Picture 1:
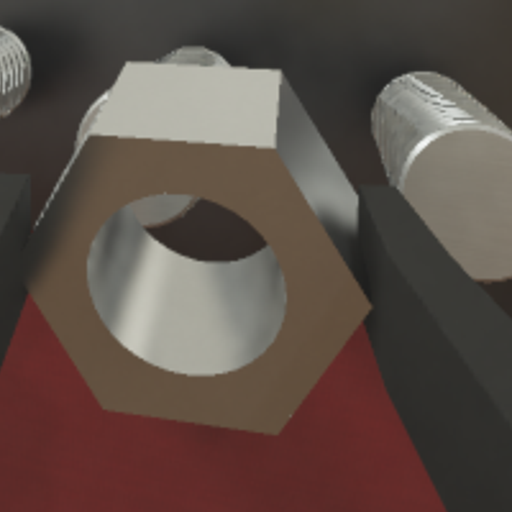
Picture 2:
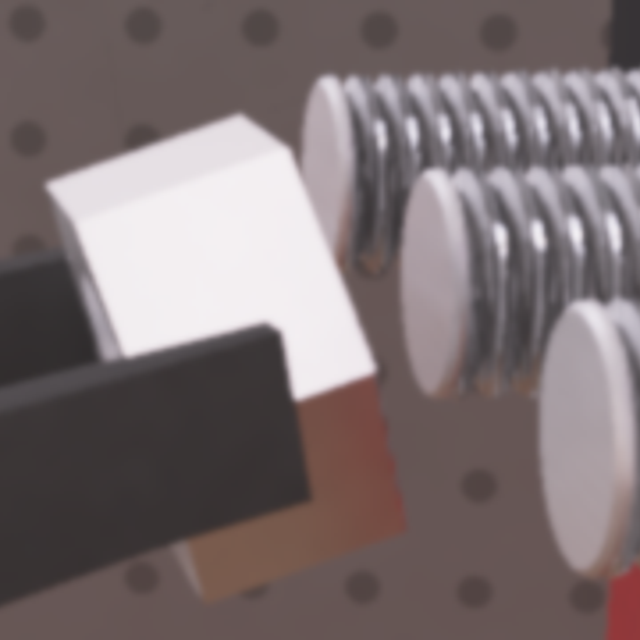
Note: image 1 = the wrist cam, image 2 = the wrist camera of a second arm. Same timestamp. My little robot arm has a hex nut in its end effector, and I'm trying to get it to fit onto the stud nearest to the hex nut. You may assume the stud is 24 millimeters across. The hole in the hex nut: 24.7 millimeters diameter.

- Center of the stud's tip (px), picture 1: x=139, y=156
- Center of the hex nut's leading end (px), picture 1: x=205, y=187
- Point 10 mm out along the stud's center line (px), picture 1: x=125, y=171
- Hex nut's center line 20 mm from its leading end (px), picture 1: x=184, y=283
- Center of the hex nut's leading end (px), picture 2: x=324, y=319
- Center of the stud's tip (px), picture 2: x=426, y=285
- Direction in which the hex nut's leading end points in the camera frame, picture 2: [0.94, -0.34, 0.04]
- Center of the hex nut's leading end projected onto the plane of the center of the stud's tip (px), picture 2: x=458, y=314
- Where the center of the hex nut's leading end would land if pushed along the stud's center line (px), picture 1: x=216, y=164
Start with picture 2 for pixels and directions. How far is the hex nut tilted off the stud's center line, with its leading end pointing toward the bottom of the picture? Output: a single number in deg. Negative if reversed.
-18
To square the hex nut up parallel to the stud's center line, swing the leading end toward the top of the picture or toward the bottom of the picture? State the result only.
Down
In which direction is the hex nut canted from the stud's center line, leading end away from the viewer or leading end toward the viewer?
Toward
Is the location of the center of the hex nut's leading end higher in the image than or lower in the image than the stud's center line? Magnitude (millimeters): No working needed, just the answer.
Lower, 3 mm
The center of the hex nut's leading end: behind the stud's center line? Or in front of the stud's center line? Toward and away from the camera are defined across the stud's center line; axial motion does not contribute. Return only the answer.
In front
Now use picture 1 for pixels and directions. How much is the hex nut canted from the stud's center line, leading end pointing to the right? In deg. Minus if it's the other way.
0
